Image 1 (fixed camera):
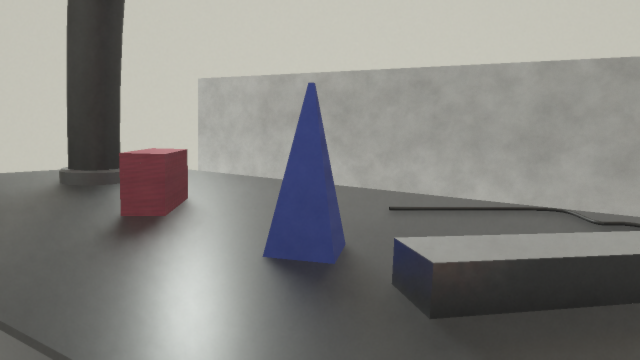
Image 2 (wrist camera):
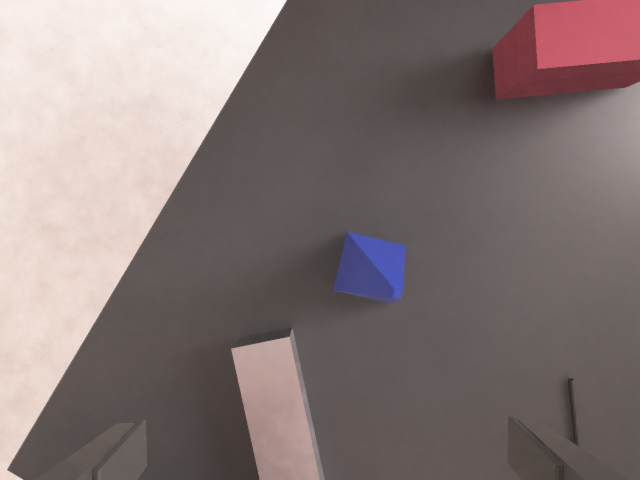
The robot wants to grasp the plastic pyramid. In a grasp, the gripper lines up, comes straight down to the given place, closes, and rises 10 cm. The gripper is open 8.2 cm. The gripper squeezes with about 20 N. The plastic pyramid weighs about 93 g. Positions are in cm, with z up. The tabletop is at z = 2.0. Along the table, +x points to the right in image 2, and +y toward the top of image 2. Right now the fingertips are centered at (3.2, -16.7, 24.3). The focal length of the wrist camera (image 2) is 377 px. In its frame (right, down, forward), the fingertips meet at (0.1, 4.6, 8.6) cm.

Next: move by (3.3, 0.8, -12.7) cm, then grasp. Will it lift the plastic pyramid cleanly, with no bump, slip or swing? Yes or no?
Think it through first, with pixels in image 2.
Open fingertips: (311, 298) and (457, 296)
Their height above the table: 9.6 cm
Way in: clear.
The fingers overlap it by 2.1 cm from their tips.
Width at the pads: 1.2 cm
Once gripped, the pads press on it about 15° from head-on.
Weight: about 93 g
Center of mass: (374, 272), 0.3 cm horizontally from the middle of where it's gripped
The pads can hold that.
Answer: Yes

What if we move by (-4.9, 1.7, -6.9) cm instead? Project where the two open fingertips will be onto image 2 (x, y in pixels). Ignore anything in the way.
(105, 304) and (305, 302)
